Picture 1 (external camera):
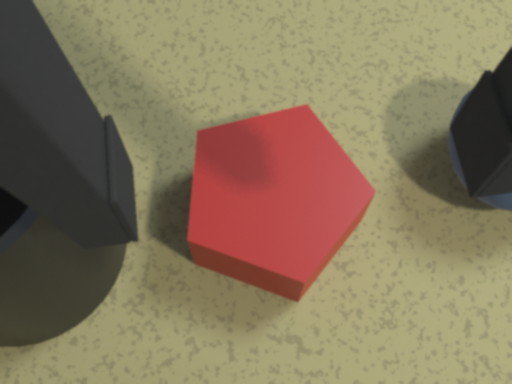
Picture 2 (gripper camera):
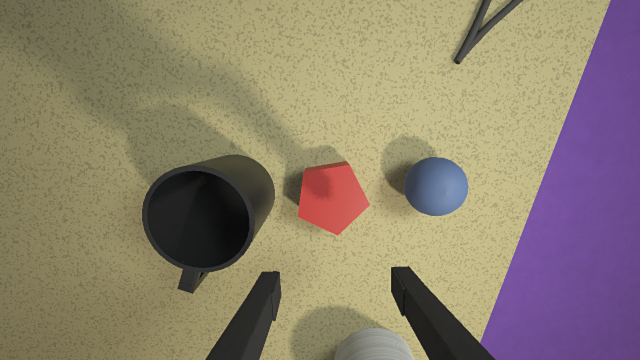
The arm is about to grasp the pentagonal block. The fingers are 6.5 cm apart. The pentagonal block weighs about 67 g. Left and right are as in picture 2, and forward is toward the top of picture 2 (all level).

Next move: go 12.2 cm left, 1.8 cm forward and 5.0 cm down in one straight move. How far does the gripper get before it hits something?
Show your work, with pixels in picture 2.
Path of the gripper's tip: (335, 281) to (172, 222)
Height above the table: 10.3 cm to 5.3 cm
After 7.0 cm, a finger hits the mug at (176, 260).
Answer: About 7.0 cm
